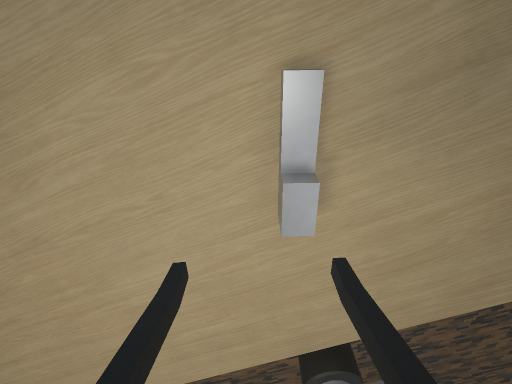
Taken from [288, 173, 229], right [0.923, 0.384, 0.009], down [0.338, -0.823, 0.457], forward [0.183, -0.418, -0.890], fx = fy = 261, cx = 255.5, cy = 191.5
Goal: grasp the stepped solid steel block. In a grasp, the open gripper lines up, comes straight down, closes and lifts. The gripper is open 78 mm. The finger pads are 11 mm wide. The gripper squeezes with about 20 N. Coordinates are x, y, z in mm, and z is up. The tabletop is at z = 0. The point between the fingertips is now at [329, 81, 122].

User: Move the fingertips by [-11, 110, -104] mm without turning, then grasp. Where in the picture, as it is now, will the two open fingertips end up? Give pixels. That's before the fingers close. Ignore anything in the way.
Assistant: [247, 52] and [357, 49]

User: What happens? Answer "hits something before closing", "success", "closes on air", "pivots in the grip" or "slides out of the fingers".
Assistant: closes on air

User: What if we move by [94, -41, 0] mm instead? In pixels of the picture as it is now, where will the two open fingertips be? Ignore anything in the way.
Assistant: [306, 351] and [423, 348]

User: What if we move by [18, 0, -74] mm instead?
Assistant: [229, 209] and [326, 207]
